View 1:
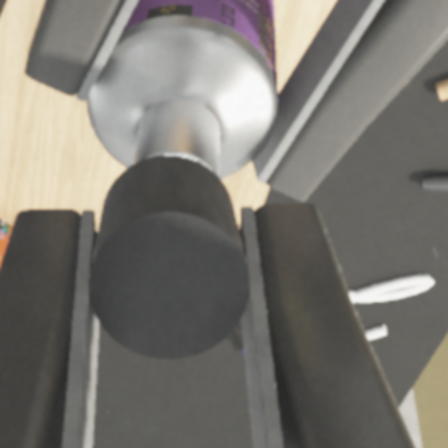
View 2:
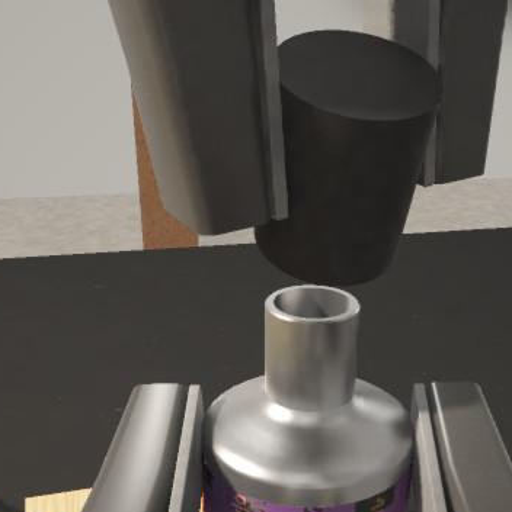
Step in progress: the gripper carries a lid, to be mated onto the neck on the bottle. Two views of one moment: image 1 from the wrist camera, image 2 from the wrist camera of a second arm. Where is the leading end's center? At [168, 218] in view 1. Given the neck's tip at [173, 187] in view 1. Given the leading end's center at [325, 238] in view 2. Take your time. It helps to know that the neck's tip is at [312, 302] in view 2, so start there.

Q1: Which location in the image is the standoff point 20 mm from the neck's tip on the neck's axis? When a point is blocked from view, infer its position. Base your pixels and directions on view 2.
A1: [317, 166]
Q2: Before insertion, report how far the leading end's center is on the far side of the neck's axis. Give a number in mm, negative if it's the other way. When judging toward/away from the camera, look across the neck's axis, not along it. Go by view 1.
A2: -2.8
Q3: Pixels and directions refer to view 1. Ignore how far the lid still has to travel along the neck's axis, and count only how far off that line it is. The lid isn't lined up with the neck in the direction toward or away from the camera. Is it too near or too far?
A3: Too near
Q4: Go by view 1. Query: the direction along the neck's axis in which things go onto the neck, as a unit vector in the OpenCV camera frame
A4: [0.05, -0.66, 0.75]
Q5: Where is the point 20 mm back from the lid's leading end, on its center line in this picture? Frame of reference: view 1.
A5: [169, 272]
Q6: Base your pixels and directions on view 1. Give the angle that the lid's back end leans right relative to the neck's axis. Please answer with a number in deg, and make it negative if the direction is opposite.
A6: 3
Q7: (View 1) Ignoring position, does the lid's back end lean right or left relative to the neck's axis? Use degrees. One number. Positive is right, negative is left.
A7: 3
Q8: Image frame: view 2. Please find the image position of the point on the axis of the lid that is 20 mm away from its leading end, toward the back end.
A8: [351, 108]
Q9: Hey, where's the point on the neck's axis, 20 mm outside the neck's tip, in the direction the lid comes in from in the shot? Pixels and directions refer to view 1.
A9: [164, 276]
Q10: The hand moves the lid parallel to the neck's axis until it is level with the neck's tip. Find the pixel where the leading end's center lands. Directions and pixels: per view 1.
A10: [172, 173]
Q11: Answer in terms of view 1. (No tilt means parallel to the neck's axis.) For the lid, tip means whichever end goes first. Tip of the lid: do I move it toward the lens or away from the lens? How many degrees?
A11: Toward the lens, 22°
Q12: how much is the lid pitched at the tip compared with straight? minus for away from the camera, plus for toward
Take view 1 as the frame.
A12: -22°
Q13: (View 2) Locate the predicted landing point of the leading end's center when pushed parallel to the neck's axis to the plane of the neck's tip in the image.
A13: [323, 309]
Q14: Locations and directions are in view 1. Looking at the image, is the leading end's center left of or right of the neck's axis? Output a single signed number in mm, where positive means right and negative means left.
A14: -0.4
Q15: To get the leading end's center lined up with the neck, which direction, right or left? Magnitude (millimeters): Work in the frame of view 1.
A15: Right, 0.4 mm
